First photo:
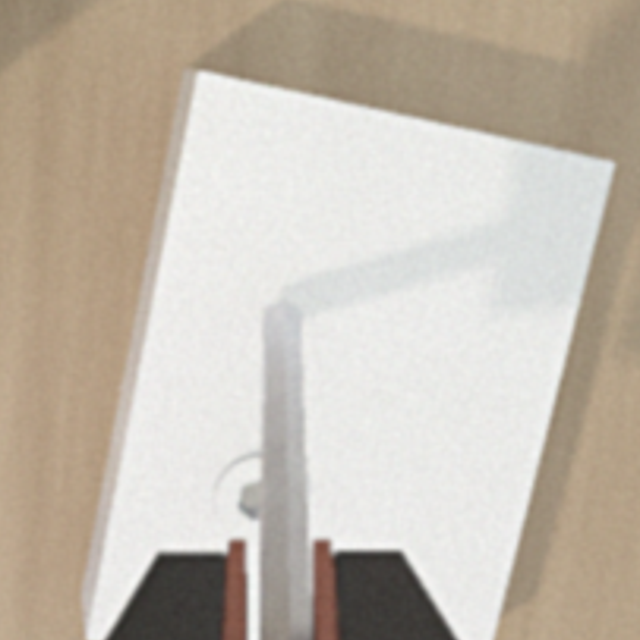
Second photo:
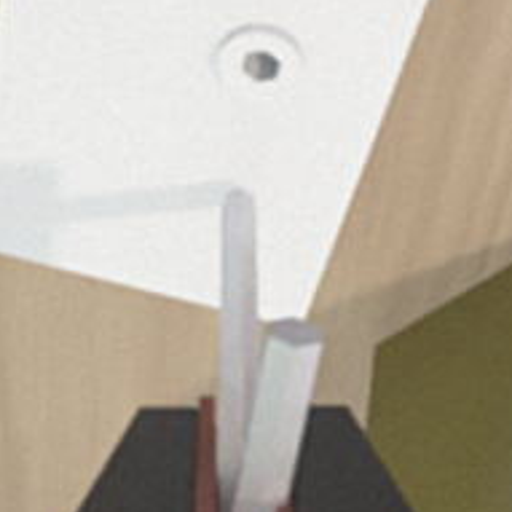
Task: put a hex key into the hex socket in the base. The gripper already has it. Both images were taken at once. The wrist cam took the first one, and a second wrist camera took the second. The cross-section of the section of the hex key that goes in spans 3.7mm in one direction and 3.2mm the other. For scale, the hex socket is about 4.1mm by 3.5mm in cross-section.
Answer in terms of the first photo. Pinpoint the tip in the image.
(281, 316)

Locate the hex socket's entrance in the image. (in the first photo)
(259, 500)

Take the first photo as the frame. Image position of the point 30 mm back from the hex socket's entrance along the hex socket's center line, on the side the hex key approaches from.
(315, 609)

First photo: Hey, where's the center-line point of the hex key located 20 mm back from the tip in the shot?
(282, 433)

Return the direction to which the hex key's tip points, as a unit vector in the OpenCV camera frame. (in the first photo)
[-0.01, -0.54, 0.84]

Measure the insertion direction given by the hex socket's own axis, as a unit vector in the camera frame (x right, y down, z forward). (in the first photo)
[-0.15, -0.27, 0.95]

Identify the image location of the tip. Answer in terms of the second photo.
(238, 202)

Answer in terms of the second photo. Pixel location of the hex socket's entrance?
(260, 68)

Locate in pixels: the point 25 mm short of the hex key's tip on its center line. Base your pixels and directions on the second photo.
(239, 329)

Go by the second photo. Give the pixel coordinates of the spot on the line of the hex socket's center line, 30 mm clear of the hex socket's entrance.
(210, 302)

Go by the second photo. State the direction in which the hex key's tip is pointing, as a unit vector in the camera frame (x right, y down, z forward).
[-0.01, -0.54, 0.84]

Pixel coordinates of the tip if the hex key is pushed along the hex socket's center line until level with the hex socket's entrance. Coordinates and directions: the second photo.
(239, 197)

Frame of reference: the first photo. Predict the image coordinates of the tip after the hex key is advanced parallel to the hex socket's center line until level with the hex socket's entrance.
(280, 315)

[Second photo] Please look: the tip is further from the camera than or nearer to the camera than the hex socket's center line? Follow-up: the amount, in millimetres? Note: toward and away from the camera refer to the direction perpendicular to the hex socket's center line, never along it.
16.9 mm further

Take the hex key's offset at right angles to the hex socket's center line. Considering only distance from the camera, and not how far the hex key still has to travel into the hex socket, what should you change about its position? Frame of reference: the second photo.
Move it closer to the camera

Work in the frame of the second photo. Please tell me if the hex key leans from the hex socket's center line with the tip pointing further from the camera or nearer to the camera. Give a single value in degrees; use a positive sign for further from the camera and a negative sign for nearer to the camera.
18

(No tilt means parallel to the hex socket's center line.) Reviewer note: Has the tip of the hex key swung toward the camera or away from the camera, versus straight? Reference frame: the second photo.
The tip has swung 18° away from the camera.

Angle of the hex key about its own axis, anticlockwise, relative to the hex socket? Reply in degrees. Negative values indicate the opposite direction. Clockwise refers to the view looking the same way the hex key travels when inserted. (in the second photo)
4

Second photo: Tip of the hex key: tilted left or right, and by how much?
Left by 5°

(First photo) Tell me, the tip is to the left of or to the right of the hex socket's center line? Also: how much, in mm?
1.9 mm right

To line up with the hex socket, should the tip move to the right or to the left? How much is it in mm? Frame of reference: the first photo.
1.9 mm left

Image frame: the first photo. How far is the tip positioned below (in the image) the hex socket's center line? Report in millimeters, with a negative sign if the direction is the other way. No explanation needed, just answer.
-16.8
